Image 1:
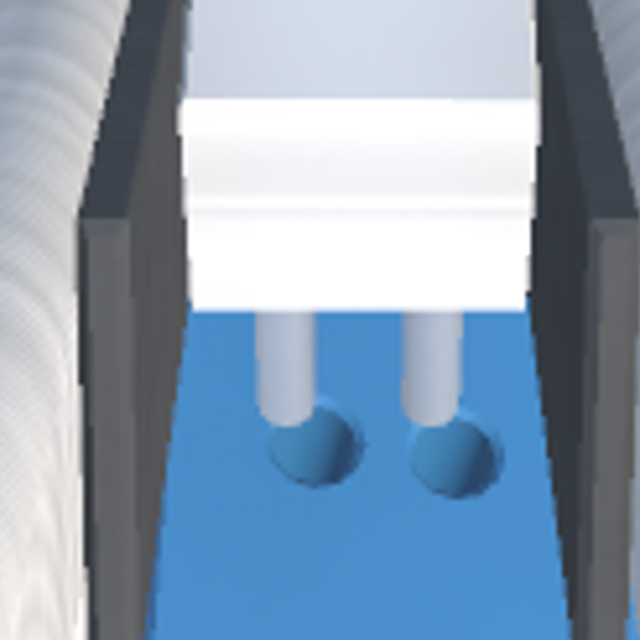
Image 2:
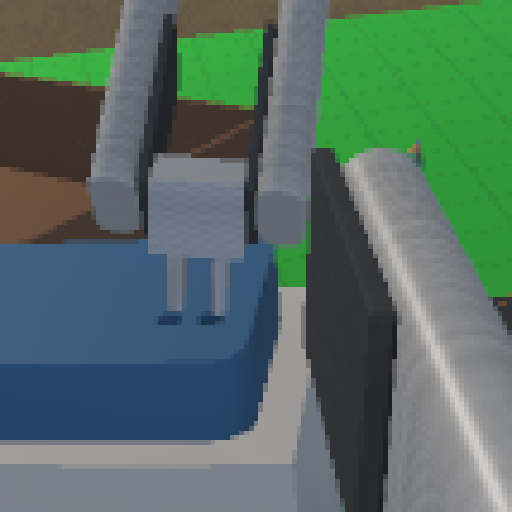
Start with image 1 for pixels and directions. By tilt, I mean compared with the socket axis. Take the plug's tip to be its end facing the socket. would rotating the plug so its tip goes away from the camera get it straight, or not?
yes
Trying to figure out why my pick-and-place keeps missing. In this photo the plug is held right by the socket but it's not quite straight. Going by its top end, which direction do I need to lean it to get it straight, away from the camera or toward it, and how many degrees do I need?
Toward the camera, 6°
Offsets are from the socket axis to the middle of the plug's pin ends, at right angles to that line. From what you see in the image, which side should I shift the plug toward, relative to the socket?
The right
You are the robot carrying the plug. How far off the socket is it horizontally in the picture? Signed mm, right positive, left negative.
-2.2 mm
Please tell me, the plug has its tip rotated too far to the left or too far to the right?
Too far to the right.
